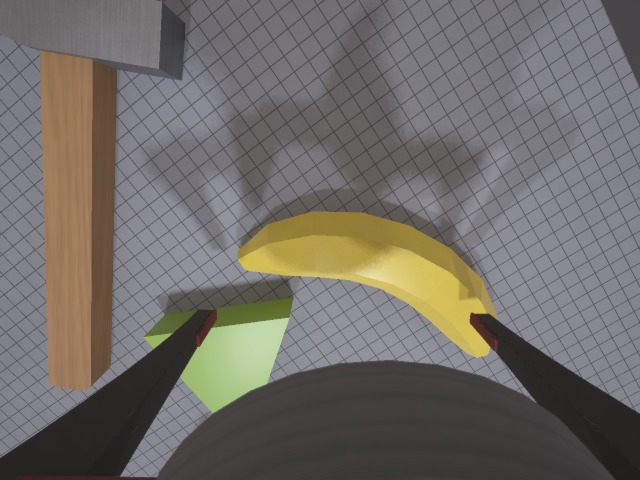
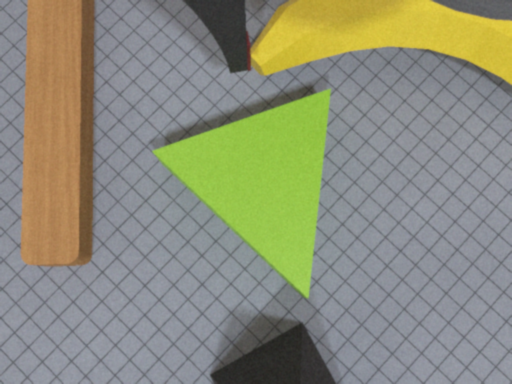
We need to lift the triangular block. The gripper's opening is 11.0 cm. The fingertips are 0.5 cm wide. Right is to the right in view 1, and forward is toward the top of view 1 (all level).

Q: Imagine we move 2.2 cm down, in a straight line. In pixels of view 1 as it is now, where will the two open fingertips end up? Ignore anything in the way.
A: (229, 294) and (451, 297)

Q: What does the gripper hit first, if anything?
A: The banana

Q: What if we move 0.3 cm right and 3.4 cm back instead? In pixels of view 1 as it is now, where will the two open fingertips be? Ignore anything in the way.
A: (229, 383) and (469, 386)
